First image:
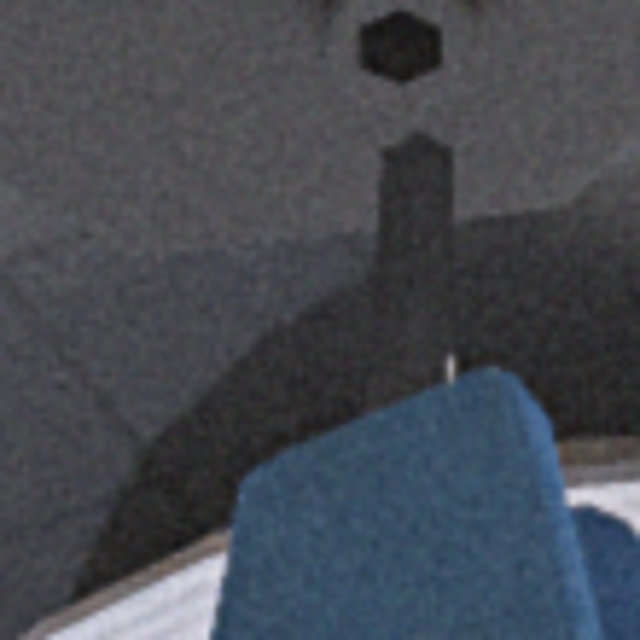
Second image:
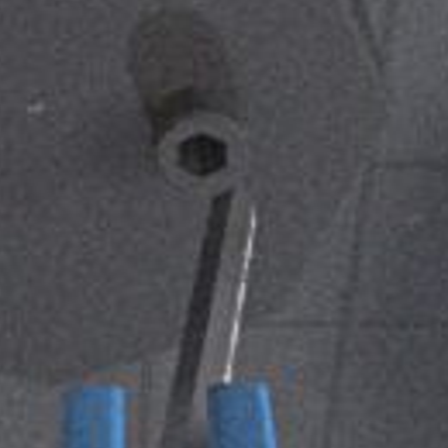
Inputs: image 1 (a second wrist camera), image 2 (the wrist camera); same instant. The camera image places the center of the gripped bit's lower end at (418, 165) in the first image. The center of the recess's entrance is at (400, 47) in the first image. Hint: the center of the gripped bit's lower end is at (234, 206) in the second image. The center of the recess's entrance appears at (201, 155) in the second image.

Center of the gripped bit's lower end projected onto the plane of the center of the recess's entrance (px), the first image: (416, 82)
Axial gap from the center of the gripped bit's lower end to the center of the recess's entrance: 6.8 mm
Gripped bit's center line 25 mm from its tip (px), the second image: (196, 408)
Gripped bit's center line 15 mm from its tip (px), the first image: (412, 330)
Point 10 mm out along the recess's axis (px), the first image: (402, 171)
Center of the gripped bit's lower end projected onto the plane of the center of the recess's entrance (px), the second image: (229, 159)
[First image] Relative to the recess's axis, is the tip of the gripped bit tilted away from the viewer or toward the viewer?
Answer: Away
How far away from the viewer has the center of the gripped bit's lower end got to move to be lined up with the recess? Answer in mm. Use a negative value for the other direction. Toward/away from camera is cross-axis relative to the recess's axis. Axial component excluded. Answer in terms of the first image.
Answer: -2.2
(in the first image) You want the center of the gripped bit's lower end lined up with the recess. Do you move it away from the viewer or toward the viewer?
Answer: Toward
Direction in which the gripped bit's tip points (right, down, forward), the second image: [0.14, -0.43, 0.89]
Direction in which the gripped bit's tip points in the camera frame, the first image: [0.00, -0.34, 0.94]
